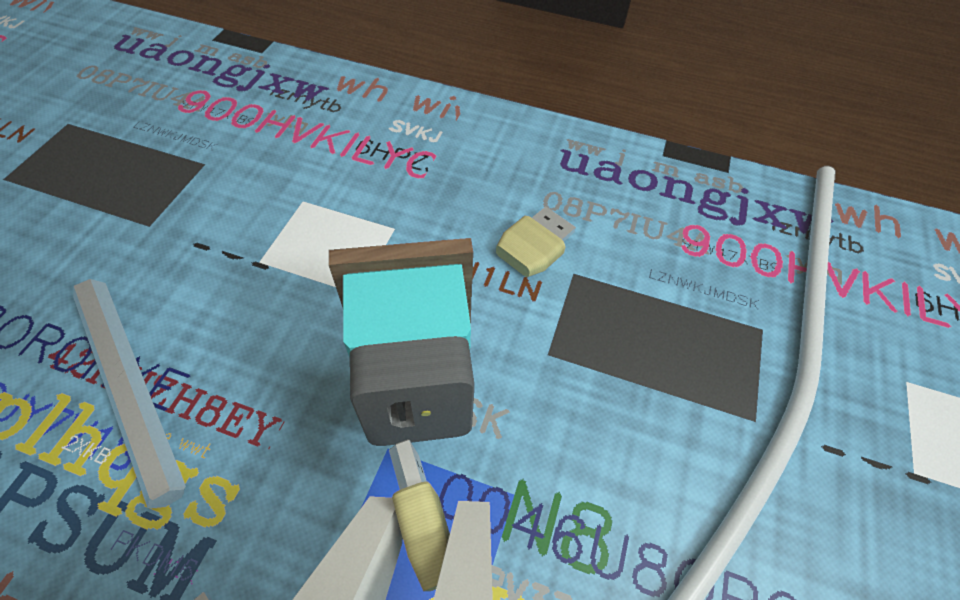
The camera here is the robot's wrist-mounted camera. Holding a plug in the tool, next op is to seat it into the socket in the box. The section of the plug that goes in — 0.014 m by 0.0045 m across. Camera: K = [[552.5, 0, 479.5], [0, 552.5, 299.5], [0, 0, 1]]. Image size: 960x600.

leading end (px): (403, 450)
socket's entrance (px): (401, 415)
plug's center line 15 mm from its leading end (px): (424, 524)
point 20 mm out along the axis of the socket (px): (407, 513)
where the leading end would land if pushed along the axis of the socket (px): (401, 415)
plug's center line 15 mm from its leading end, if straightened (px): (408, 527)
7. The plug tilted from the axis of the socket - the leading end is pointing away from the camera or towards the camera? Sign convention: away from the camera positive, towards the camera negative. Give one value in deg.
-3
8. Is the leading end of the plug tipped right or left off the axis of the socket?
left
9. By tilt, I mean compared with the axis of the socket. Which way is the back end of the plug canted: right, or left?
It's canted right.
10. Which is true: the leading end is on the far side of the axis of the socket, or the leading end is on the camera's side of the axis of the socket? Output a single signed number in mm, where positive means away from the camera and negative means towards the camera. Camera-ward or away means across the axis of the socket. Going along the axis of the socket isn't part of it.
0.0
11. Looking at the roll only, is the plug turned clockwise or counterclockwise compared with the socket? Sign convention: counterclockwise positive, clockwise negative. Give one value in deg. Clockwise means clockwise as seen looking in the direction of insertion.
5
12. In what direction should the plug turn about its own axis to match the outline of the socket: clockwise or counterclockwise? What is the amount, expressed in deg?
5° clockwise
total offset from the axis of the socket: 0.1 mm
